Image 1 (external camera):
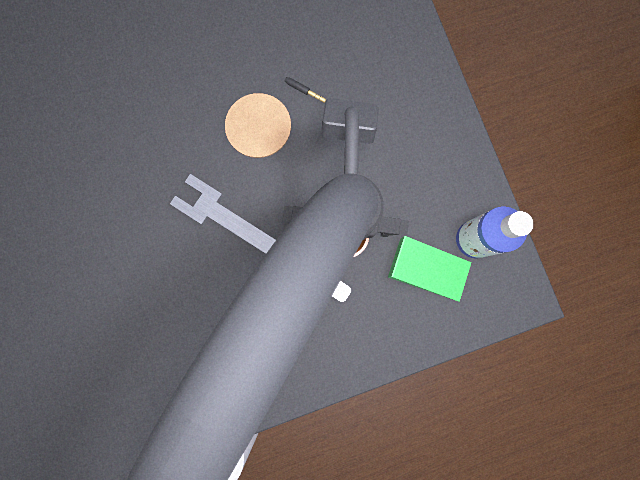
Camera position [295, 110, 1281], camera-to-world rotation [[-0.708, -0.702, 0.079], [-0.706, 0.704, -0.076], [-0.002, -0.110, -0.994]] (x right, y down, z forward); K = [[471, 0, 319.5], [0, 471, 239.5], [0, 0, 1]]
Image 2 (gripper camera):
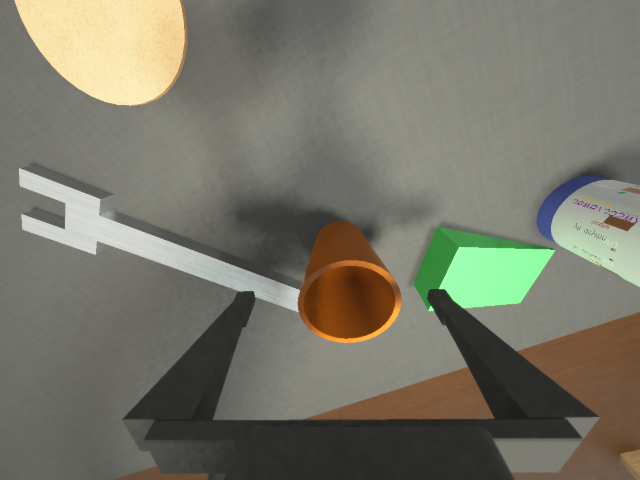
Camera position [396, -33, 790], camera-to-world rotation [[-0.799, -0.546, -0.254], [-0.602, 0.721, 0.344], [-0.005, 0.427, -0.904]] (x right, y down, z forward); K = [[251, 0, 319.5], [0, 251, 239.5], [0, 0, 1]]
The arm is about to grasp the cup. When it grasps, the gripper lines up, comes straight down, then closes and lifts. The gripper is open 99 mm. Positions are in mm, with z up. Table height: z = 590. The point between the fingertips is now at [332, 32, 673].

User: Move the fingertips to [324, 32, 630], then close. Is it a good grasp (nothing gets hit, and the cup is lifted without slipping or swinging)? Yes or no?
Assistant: Yes

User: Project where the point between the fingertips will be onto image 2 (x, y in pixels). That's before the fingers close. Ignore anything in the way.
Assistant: [345, 264]

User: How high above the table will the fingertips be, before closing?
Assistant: 40 mm

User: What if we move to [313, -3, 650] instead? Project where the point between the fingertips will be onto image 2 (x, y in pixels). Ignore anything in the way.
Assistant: [396, 251]

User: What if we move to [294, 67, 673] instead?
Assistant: [352, 357]

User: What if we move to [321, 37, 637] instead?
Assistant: [345, 275]

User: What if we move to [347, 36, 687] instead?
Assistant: [315, 303]
